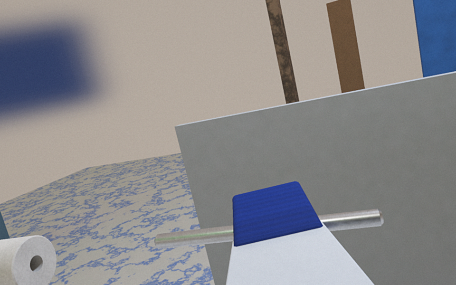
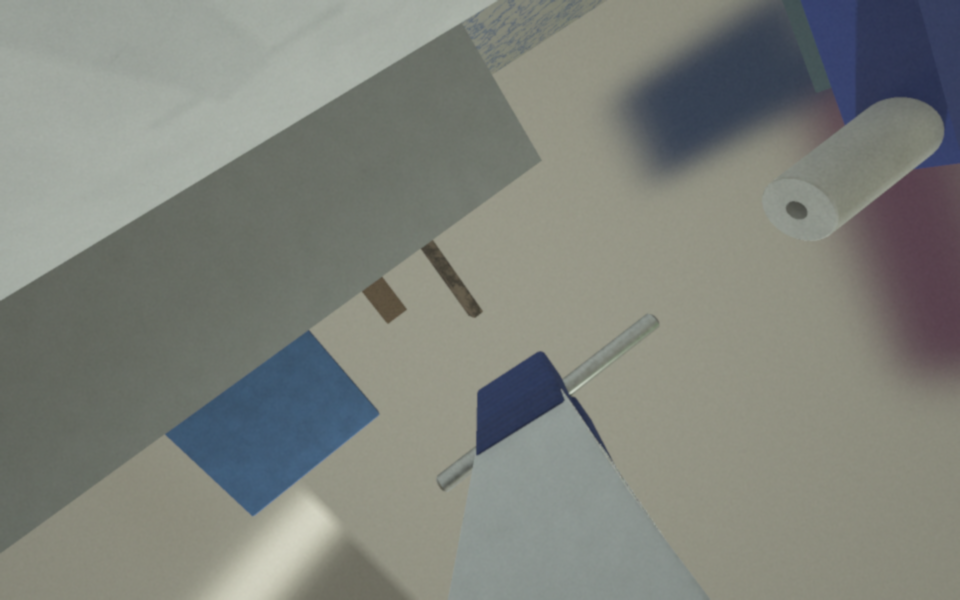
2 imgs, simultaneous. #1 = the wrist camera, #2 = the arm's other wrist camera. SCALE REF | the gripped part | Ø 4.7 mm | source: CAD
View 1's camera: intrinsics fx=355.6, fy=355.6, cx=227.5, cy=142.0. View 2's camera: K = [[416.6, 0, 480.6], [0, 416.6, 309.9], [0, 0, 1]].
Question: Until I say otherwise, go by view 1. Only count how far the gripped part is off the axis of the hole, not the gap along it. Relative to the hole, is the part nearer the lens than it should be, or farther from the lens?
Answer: Farther

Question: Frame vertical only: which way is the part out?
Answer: Toward the top
